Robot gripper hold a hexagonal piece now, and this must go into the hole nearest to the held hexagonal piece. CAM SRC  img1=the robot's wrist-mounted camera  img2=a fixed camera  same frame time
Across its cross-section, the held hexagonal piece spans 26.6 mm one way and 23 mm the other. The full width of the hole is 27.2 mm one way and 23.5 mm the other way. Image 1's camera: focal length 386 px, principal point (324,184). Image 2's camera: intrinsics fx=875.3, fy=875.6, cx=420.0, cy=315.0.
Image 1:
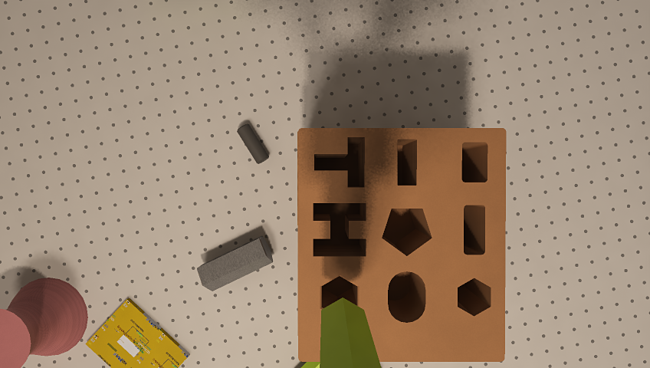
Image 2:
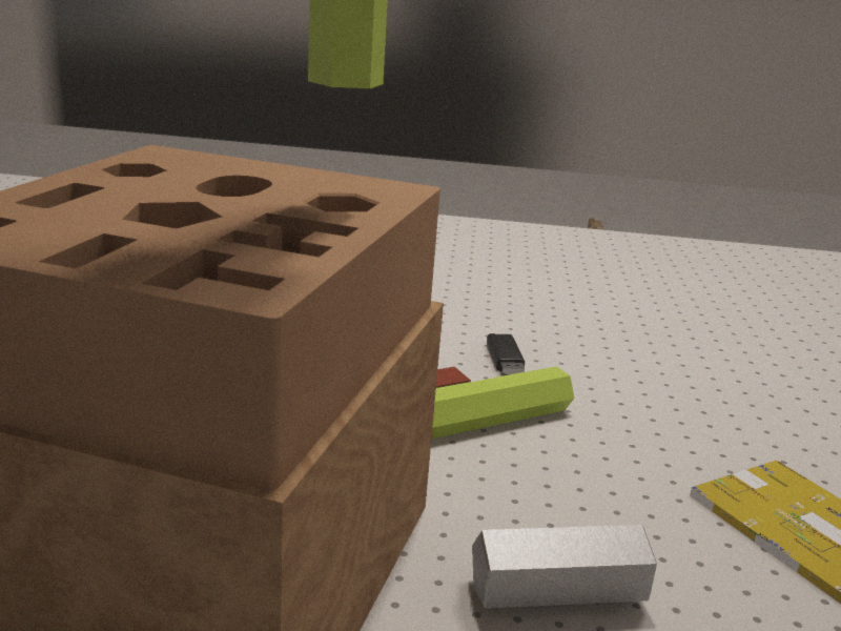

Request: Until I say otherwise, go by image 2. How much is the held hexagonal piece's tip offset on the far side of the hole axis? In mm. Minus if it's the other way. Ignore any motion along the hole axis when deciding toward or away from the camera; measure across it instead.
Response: 0
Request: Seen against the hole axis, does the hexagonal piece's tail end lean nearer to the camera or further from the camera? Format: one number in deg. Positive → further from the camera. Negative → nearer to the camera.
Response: 0
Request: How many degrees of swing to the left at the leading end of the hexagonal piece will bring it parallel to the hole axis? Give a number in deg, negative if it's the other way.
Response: 0
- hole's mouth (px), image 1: (339,297)
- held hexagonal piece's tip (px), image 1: (342,322)
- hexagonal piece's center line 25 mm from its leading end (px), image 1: (345,341)
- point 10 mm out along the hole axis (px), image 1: (340,302)
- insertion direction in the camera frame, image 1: [0.00, -0.01, 1.00]
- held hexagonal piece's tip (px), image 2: (345,82)
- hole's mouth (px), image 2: (341,202)
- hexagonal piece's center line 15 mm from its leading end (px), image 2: (347,38)
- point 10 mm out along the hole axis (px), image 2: (342,175)
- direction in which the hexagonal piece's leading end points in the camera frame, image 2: [-0.07, 0.92, 0.38]
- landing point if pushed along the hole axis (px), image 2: (341,202)
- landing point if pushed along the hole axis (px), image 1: (339,297)
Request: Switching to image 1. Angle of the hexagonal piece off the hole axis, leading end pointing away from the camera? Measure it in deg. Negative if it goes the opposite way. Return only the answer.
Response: 0
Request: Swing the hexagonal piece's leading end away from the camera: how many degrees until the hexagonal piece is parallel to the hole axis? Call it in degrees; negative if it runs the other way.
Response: 0
